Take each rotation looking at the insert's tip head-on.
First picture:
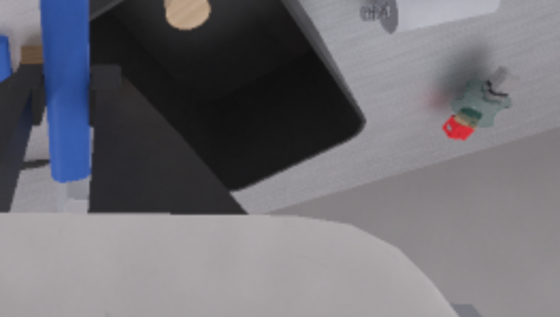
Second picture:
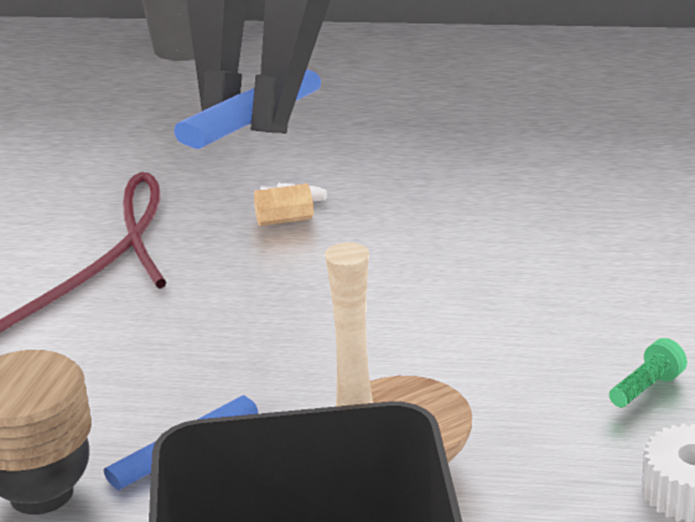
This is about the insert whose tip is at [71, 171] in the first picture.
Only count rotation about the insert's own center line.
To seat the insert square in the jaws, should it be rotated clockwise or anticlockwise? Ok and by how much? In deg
13 degrees anticlockwise
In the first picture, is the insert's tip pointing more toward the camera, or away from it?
Away
